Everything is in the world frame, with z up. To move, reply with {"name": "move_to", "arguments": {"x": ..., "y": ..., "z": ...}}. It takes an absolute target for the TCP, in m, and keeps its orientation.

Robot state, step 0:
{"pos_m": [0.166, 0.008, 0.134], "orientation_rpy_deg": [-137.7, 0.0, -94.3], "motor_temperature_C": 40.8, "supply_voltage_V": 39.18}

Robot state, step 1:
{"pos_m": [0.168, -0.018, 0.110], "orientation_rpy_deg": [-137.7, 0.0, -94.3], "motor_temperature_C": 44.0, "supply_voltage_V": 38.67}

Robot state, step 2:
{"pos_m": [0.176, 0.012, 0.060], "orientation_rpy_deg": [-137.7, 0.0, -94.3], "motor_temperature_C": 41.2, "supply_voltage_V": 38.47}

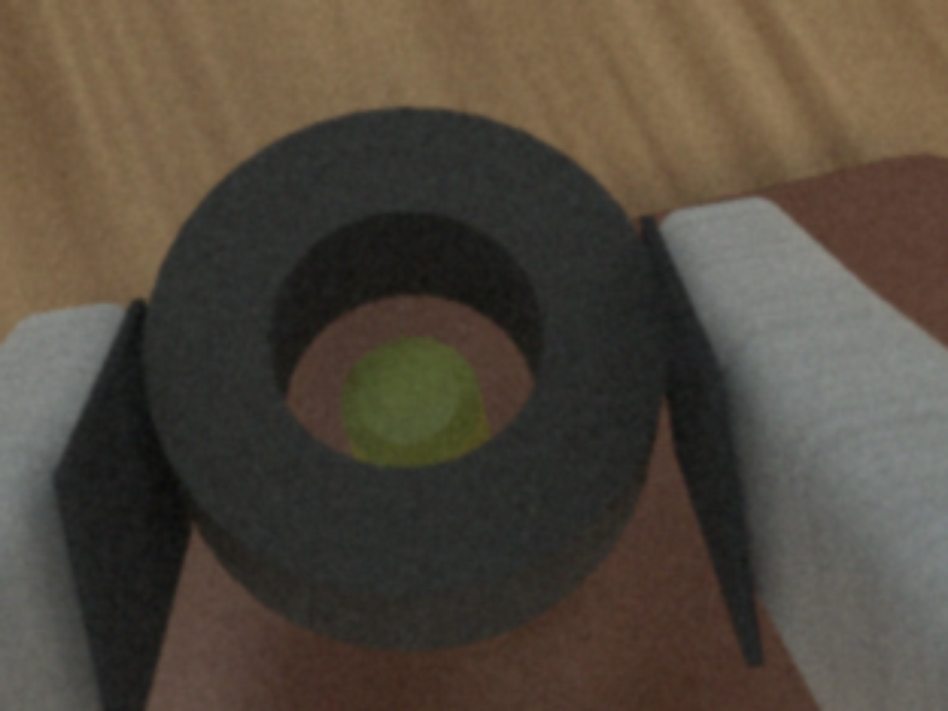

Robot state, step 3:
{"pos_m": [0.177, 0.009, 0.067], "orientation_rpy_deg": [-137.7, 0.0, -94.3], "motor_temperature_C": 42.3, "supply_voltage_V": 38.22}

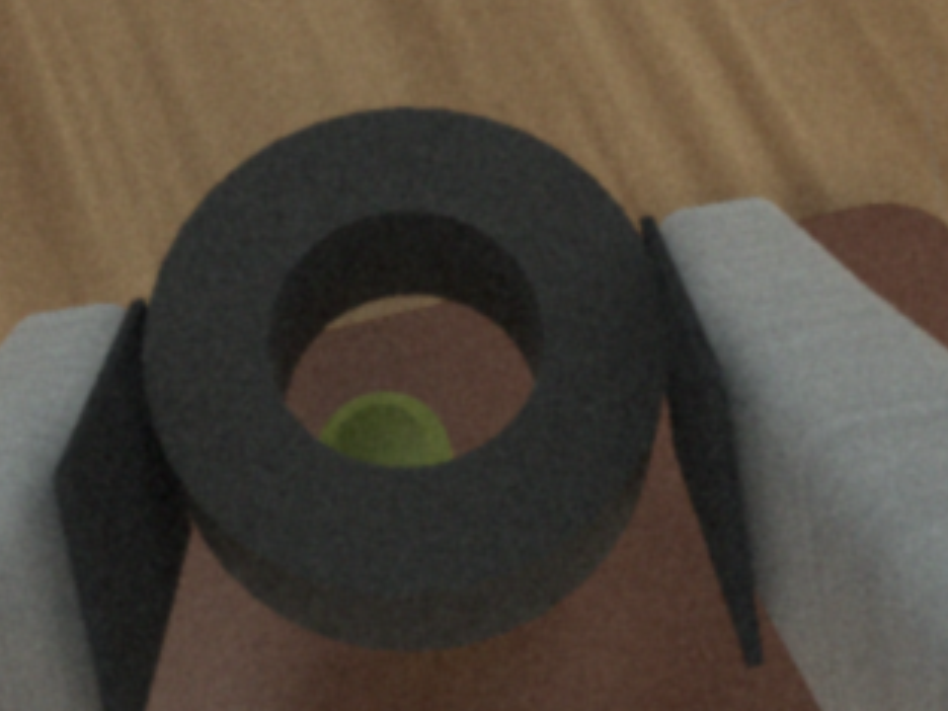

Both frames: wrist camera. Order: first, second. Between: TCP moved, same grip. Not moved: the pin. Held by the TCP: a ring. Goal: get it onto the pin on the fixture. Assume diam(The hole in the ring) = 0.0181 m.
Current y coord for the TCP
0.009 m
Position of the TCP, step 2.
[0.176, 0.012, 0.060]
